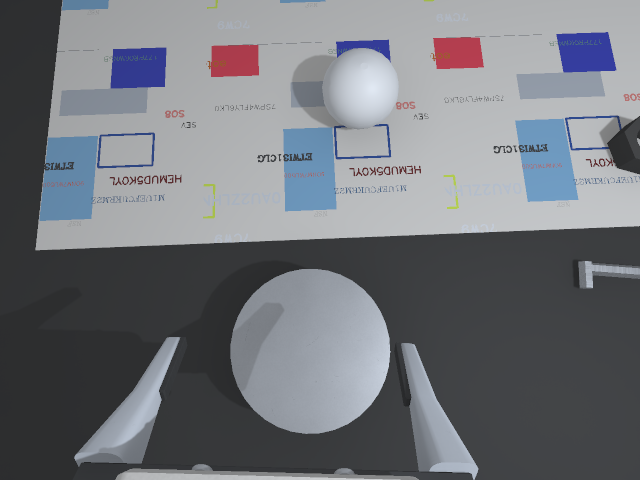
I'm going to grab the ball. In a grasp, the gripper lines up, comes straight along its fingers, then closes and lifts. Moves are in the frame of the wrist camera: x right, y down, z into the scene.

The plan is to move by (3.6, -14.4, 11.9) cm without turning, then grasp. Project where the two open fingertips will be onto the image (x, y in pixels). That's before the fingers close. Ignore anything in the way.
(301, 73) and (417, 76)

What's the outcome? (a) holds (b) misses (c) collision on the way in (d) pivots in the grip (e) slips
a

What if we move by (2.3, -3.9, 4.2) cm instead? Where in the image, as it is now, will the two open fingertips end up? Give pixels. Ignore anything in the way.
(265, 234) and (427, 238)

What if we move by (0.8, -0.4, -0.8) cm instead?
(203, 335) and (422, 341)

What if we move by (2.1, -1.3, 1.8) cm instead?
(253, 297) and (439, 302)

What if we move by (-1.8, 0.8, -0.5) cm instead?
(131, 367) and (345, 373)
